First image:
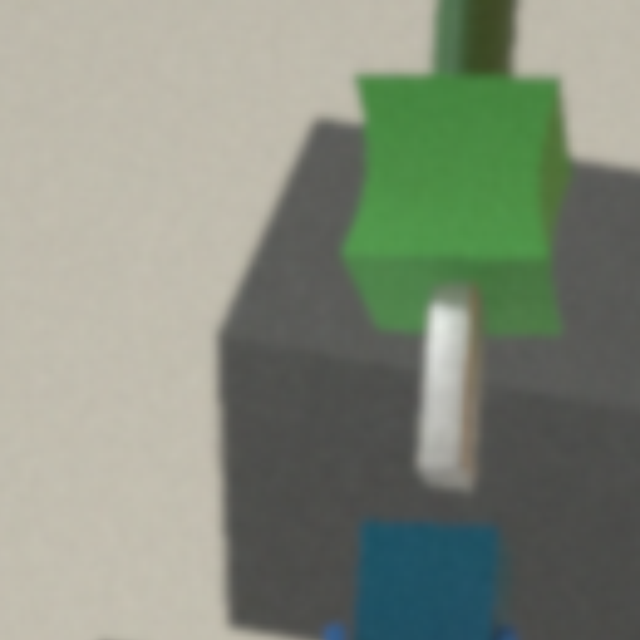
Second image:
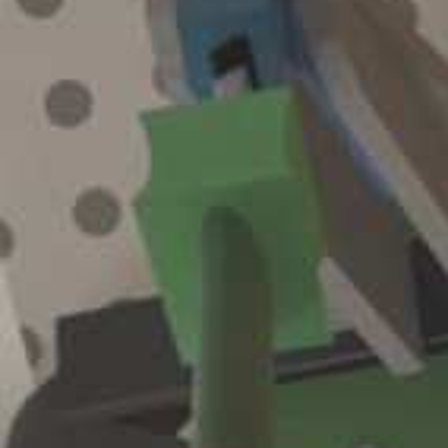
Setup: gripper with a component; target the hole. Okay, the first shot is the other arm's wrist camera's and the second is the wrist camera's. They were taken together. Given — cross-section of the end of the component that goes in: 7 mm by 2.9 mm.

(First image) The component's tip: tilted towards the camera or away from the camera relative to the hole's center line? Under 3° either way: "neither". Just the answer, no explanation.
neither
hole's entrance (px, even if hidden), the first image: x=440, y=539
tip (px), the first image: x=445, y=478
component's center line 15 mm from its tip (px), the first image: x=461, y=240
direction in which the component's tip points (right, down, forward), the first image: [-0.07, 1.00, -0.04]
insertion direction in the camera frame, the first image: [-0.07, 1.00, -0.04]
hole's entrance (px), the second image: x=236, y=73
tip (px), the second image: x=236, y=99
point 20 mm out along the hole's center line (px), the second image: x=235, y=223
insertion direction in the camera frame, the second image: [0.00, -0.65, 0.76]
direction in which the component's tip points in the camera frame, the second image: [0.00, -0.64, 0.77]
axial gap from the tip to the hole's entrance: 3.8 mm
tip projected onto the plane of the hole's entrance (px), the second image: x=237, y=73
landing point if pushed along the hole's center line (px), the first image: x=441, y=539
